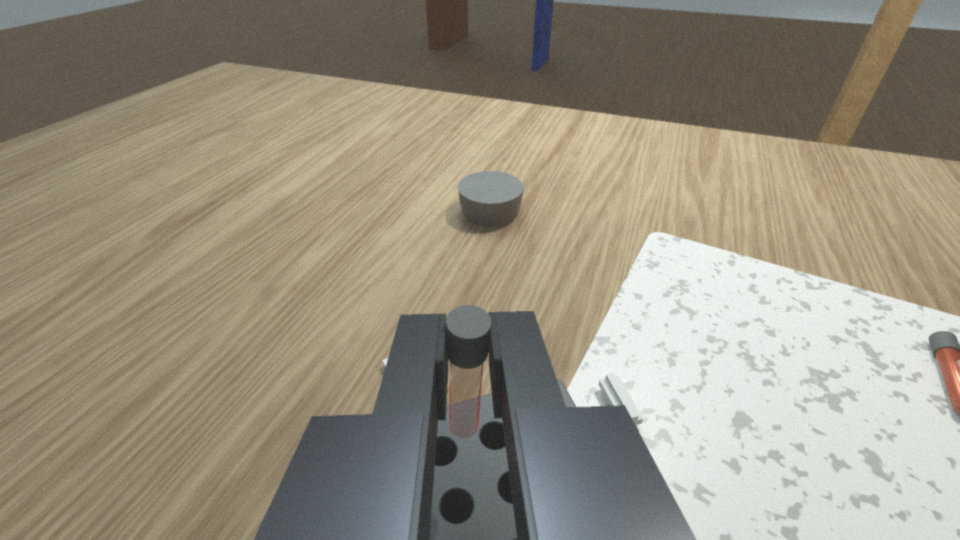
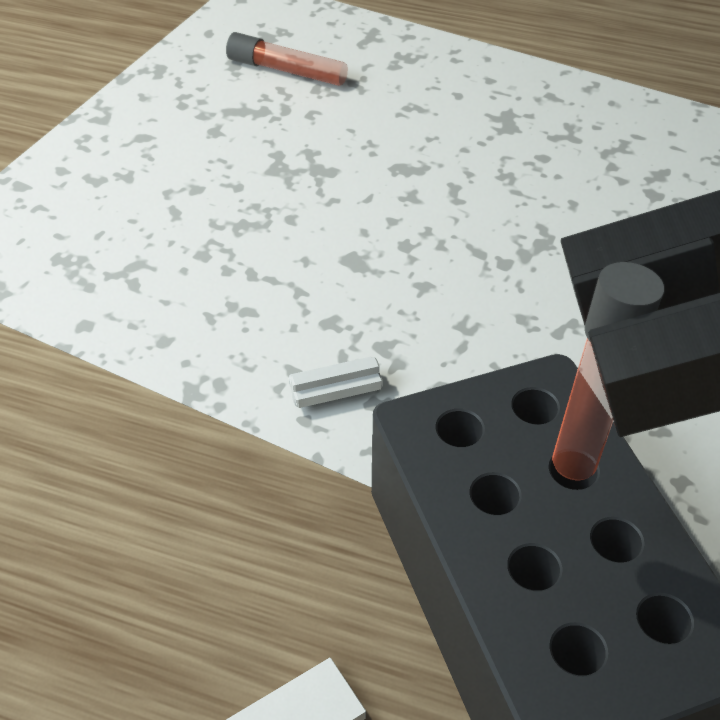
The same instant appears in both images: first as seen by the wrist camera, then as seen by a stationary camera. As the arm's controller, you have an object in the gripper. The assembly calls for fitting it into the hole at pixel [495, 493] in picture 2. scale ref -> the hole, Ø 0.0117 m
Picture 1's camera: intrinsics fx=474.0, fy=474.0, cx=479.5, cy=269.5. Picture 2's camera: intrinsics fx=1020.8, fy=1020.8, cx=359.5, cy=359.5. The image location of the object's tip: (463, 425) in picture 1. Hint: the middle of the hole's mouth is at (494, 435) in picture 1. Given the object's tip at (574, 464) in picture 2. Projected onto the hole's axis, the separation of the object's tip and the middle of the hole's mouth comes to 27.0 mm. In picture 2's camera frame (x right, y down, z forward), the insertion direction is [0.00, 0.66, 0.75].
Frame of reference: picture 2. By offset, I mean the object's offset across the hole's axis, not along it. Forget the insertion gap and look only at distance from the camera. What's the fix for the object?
Move it away from the camera.

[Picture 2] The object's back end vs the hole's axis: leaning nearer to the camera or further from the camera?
further

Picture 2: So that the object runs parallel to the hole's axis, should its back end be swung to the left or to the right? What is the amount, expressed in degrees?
left, 2°

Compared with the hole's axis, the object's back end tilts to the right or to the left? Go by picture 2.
right
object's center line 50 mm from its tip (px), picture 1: (468, 326)
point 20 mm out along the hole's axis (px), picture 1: (495, 405)
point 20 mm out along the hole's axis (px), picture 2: (504, 444)
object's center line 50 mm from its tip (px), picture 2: (628, 292)
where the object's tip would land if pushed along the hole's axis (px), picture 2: (555, 531)
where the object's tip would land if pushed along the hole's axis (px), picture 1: (465, 467)

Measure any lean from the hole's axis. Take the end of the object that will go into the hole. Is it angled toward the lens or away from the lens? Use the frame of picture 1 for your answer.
Away from the lens
